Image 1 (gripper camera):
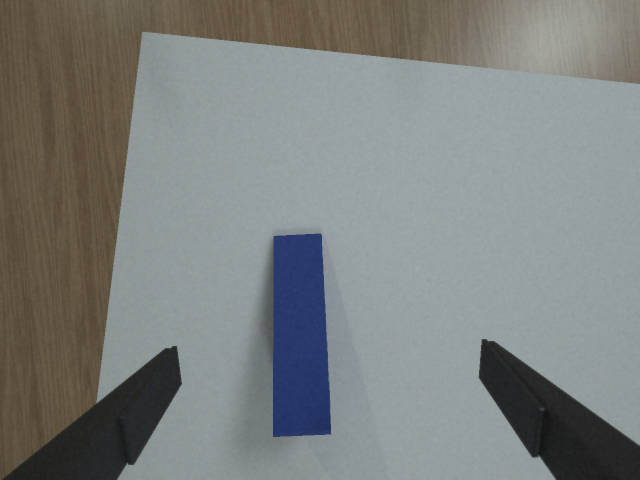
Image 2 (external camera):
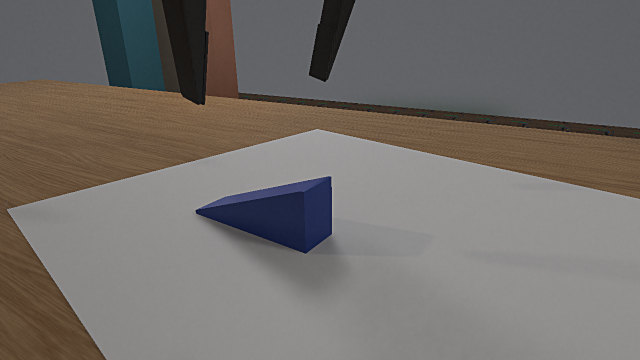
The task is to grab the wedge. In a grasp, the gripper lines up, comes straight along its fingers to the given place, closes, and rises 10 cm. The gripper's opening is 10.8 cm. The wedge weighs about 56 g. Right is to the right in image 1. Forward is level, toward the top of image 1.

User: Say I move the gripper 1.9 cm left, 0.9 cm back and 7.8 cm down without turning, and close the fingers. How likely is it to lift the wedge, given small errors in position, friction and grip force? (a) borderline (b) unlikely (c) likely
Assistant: c

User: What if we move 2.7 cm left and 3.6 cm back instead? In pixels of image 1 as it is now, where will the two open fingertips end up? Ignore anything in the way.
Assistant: [104, 465] and [403, 459]

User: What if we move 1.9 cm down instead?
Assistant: [197, 350] and [461, 345]
